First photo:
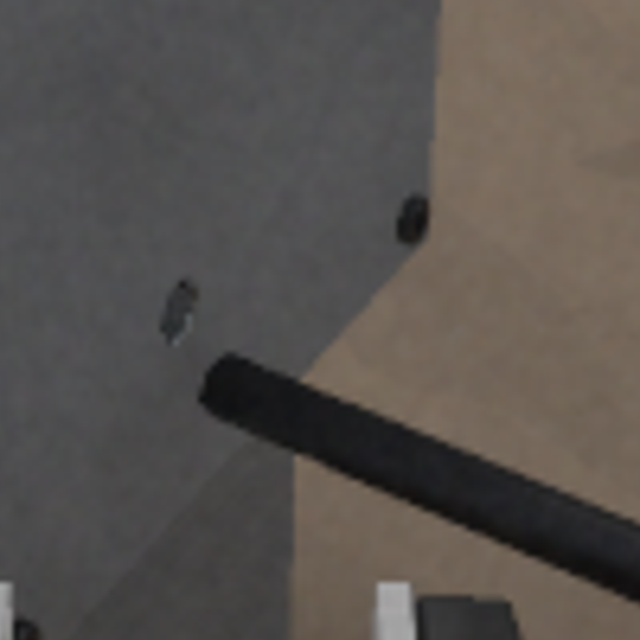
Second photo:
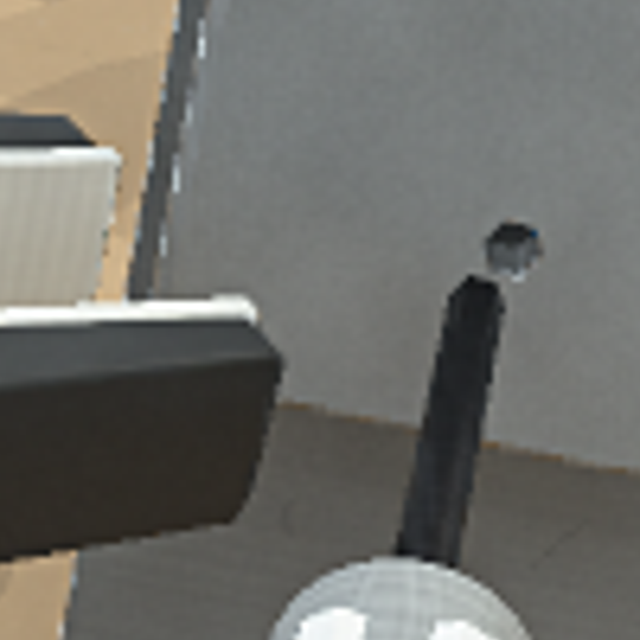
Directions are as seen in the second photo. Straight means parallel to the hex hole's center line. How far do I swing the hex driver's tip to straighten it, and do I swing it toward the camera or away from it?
2°, toward the camera
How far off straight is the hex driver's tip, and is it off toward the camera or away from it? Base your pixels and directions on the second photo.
2°, away from the camera
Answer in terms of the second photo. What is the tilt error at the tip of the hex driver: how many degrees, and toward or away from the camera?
2° away from the camera
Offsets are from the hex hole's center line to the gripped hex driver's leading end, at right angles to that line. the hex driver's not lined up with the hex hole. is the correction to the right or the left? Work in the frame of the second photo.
to the right
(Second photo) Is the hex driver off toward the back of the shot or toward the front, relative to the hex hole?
Toward the back
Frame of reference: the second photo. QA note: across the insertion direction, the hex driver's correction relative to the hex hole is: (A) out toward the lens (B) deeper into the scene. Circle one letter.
A
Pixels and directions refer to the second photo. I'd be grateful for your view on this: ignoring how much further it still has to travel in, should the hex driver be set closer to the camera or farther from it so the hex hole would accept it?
closer
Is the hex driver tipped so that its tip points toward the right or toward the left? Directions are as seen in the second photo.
Its tip points toward the right.
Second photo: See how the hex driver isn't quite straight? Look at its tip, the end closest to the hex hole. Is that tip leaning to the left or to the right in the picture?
Right
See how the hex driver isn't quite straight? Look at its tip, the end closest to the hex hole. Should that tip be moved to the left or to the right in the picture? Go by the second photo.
Left
